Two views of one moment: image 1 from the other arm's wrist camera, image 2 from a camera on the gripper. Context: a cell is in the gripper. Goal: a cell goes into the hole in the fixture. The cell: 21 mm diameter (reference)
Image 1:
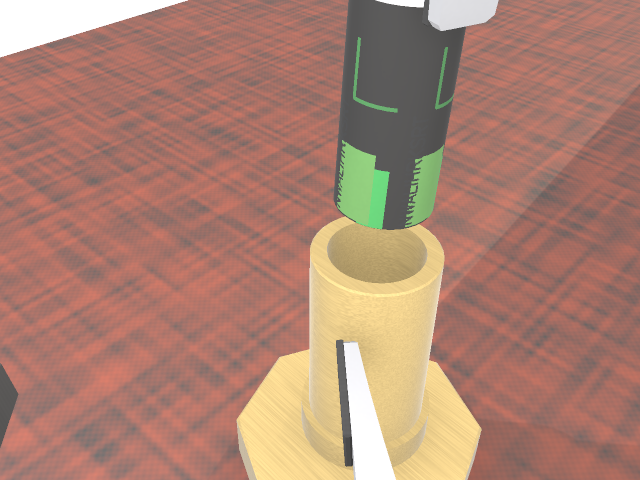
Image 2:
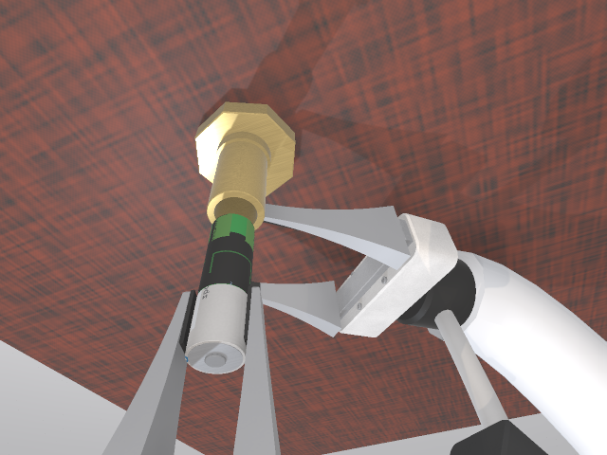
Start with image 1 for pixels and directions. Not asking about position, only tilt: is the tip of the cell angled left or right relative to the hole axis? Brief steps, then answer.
Tip at (383, 201)
30 mm back along its center line: (400, 66)
If it were straight, that would be at (394, 66)
The difference has a component of 6.2 px right
At about 5.45 px/mm, that's 6.2 / 5.45 = 1.1 mm
Its back end leans asin(1.1 / 30) = 2° that way, so its tip points left
=> left

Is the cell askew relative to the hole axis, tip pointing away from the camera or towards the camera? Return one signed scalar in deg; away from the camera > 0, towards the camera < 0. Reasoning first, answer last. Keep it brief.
If it were straight, the cell would be seen about 56° from end-on
It's seen about 56° from end-on
Its back end leans 56 - 56 = 0°
=> 0

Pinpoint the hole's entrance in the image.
(377, 250)

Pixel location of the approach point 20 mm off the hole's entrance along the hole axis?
(383, 173)

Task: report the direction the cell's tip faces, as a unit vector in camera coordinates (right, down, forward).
[-0.05, 0.80, 0.60]

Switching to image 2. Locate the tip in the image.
(233, 230)

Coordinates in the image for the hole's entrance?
(235, 214)

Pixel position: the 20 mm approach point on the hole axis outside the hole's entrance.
(232, 240)

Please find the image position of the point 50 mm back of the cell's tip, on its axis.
(222, 312)

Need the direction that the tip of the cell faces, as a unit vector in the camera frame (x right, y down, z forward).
[-0.05, -0.63, 0.77]

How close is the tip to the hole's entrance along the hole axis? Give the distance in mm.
12.9 mm

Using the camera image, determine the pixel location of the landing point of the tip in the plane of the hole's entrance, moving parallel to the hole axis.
(235, 213)

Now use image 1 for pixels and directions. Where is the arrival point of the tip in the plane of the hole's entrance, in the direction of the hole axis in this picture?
(379, 249)
